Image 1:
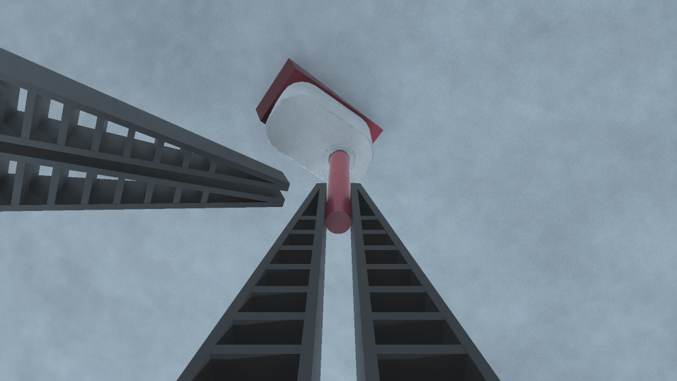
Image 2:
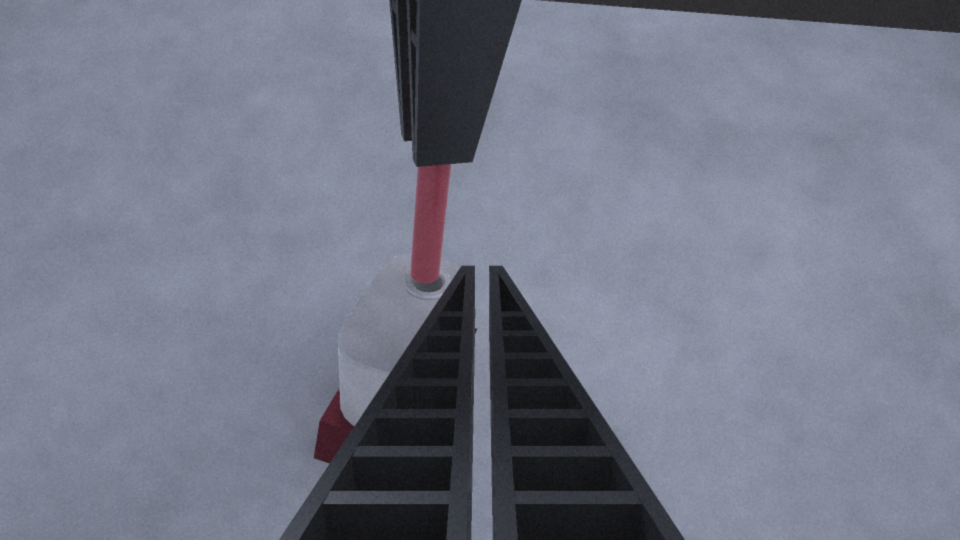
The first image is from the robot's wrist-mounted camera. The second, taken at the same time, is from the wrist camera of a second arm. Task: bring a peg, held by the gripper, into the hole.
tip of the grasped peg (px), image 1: (339, 160)
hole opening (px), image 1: (339, 160)
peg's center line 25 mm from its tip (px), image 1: (339, 184)
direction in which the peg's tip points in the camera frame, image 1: [0.01, -0.41, 0.91]
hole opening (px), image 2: (427, 280)
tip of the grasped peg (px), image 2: (424, 273)
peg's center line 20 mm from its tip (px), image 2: (430, 215)
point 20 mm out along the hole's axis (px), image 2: (432, 223)
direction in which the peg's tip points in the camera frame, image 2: [-0.12, 0.74, 0.66]
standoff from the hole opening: 2.8 mm
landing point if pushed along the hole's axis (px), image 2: (424, 280)
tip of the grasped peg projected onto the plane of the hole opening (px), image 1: (339, 157)
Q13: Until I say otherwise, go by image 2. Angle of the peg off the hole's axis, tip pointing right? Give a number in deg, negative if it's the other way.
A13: -1
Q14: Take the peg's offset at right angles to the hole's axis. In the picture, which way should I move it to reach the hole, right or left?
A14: right
